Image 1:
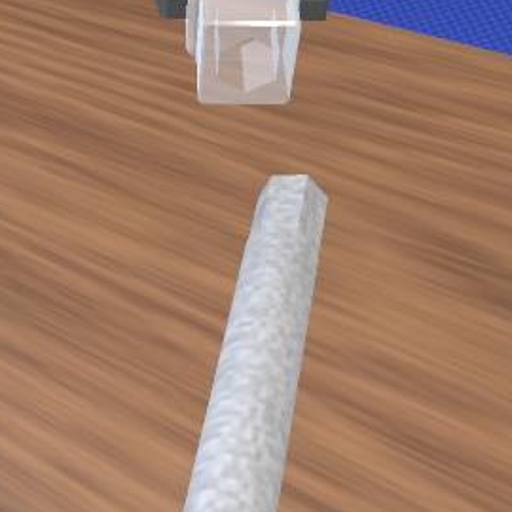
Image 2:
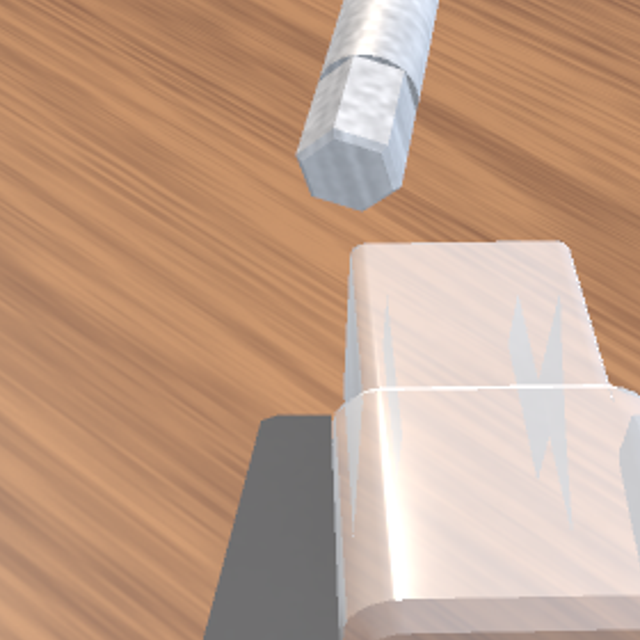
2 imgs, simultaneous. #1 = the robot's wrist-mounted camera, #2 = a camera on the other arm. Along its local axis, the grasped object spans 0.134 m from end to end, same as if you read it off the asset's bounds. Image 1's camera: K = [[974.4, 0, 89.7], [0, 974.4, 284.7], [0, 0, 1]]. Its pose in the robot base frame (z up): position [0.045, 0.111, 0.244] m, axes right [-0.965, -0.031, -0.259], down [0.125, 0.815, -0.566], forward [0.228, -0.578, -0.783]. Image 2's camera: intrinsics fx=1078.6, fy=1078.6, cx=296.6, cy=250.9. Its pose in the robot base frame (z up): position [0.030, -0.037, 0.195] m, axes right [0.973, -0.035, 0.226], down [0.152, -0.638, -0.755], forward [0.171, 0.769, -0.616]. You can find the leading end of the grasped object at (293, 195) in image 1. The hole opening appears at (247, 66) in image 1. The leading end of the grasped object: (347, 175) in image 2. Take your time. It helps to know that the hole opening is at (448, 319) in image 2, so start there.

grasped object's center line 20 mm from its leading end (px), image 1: (269, 314)
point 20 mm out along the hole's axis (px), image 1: (256, 170)
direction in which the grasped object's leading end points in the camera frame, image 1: [0.27, -0.73, 0.63]
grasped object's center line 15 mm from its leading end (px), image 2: (376, 62)
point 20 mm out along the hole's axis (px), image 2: (416, 123)
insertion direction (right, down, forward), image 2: [0.02, 0.69, -0.72]
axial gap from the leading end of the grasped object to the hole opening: 19.5 mm
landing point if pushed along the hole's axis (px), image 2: (363, 369)
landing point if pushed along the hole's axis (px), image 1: (281, 93)
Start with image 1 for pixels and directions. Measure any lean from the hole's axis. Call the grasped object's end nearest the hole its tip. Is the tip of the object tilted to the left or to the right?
The tip is tilted to the right.
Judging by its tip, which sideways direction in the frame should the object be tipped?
Left
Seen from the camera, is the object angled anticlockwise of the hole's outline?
No
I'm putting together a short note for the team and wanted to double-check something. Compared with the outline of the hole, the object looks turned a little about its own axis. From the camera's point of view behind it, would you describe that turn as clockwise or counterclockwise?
Clockwise
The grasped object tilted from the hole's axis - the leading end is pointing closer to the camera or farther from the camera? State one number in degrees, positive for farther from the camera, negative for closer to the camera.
5
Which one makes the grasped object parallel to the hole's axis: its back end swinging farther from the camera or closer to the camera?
farther
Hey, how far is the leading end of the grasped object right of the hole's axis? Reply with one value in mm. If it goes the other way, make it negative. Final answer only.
4.1
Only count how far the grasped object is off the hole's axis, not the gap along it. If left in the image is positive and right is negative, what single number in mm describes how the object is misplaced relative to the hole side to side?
-4.1 mm
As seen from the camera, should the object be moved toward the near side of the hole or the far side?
near
